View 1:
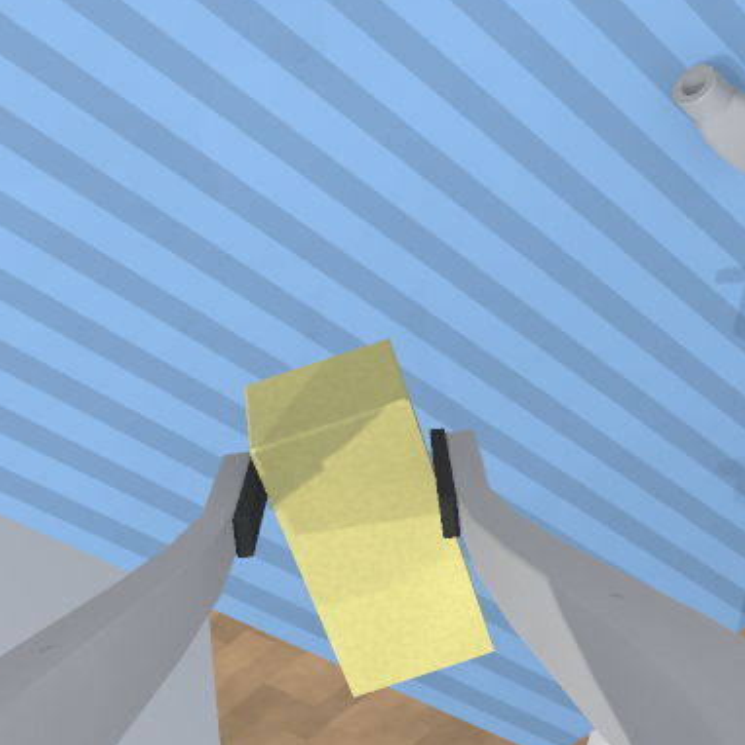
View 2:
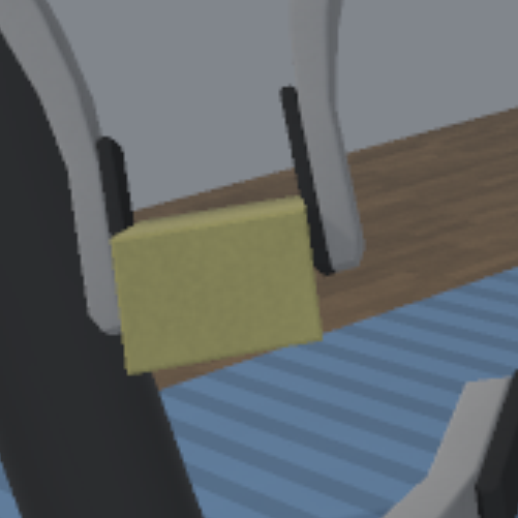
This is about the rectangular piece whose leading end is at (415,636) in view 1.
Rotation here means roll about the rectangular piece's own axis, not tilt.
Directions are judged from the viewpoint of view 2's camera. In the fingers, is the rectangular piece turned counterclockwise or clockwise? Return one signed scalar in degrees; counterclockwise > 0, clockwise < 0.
-7
